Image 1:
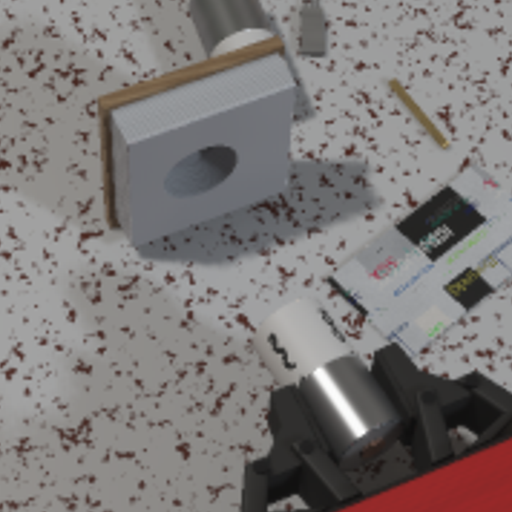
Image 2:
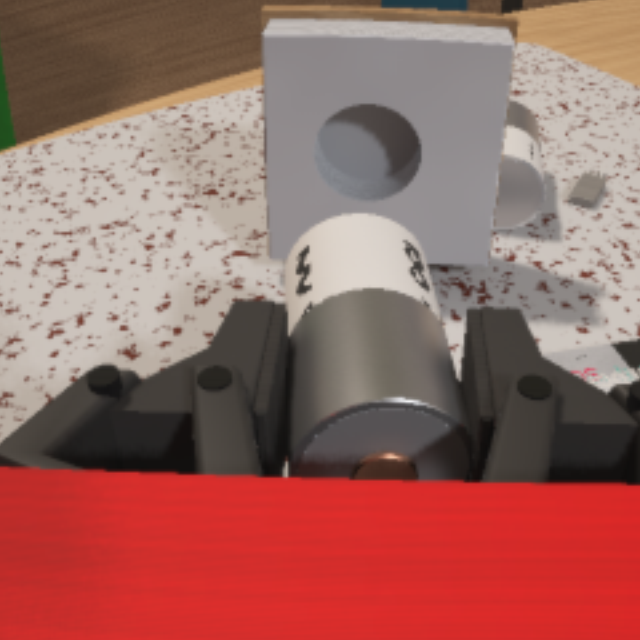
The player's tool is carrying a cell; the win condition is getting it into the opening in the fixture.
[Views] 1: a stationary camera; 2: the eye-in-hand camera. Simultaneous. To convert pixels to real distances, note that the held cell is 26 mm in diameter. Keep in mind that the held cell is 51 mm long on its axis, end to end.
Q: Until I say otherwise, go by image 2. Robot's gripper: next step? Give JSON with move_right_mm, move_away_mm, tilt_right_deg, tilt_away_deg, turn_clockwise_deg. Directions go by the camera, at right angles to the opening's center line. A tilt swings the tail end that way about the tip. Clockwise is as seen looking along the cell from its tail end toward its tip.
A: {"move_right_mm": 0.4, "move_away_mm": 5.2, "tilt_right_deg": -6, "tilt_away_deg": 0, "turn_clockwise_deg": 0}
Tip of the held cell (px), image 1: (285, 323)
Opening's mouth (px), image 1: (200, 172)
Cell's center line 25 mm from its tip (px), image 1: (327, 383)
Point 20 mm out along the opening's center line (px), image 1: (225, 218)
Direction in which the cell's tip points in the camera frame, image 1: [-0.52, -0.75, 0.41]
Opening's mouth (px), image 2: (367, 153)
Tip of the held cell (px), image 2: (355, 275)
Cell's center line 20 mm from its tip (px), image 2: (364, 341)
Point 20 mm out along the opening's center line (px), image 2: (364, 188)
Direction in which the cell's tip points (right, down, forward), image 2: [-0.15, -0.67, 0.72]
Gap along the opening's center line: 66.4 mm
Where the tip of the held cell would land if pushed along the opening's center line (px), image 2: (367, 134)
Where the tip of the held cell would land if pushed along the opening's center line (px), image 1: (200, 163)
